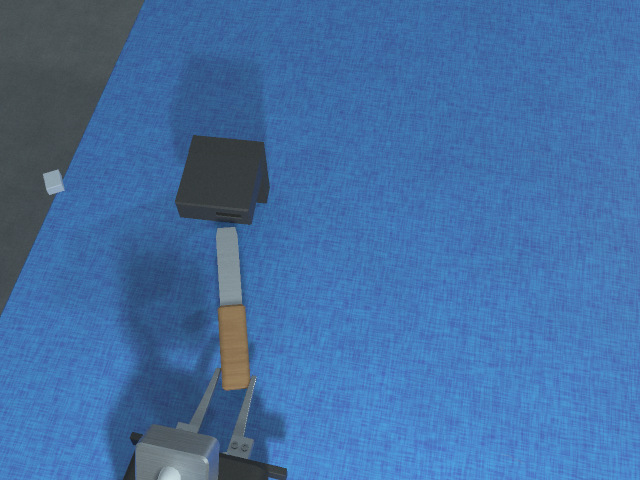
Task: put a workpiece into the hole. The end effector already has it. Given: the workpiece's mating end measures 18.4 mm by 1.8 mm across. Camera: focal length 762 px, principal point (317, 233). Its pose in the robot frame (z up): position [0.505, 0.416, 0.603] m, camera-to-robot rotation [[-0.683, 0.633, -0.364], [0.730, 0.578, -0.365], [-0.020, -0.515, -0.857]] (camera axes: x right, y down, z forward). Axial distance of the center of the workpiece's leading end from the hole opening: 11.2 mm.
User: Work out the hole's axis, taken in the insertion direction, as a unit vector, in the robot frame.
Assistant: [-0.82, -0.58, 0.00]
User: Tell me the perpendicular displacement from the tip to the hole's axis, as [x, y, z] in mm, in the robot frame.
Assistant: [0.1, -0.1, 2.2]
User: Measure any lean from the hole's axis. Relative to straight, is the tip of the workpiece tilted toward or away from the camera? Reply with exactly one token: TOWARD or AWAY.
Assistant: TOWARD
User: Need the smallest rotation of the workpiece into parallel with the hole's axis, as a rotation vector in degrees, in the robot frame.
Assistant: [9, -12, -13]
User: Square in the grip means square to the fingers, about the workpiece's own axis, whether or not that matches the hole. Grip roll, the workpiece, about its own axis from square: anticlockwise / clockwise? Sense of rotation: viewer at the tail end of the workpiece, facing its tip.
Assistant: Clockwise
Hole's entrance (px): (228, 215)
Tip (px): (226, 227)
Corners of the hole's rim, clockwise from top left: (215, 212), (240, 215), (241, 218), (216, 215)
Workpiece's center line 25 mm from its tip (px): (228, 255)
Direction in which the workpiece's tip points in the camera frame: [-0.10, -0.96, 0.28]
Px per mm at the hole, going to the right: 1.2
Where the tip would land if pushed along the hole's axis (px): (228, 216)
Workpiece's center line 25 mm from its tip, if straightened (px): (220, 252)
